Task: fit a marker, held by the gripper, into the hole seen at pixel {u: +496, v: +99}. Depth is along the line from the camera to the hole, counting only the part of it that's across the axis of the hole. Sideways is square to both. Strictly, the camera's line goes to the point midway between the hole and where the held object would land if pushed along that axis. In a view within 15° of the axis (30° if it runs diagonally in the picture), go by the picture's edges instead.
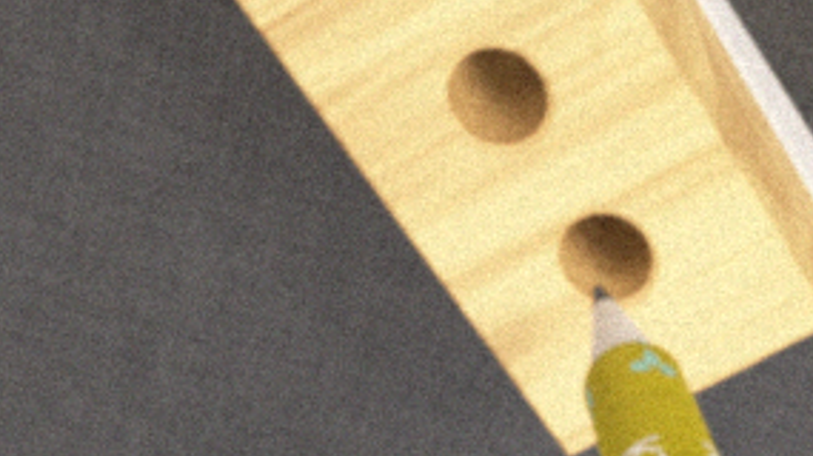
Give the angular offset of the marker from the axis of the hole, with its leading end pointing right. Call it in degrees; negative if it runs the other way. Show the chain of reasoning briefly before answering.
Leading end at (597,289)
30 mm back along its center line: (638,401)
If it were straight, that would be at (563,403)
The difference has a component of 68.5 px right
At about 9.42 px/mm, that's 68.5 / 9.42 = 7.3 mm
Its tail end leans asin(7.3 / 30) = 14° that way, so its leading end points left
So: -14
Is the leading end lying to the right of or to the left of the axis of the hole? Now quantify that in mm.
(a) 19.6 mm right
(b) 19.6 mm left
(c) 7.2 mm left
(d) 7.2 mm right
a
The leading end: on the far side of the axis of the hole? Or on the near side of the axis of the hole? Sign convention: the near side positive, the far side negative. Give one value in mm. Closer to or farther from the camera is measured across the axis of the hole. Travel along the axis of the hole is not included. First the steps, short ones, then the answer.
Leading end at (597,289), hole at (496,99)
Gap along the axis ≈ 15.0 mm
Pushed straight in, it lands at (612,241)
Its miss has a component of 82.8 px to the far side
Scale that way ≈ 7.45 px/mm
Offset = 82.8 / 7.45 = 11.1 mm
So: -11.1
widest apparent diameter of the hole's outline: 105 px
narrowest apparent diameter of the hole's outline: 94 px
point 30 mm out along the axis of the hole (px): (449,188)
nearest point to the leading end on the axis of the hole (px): (474,141)
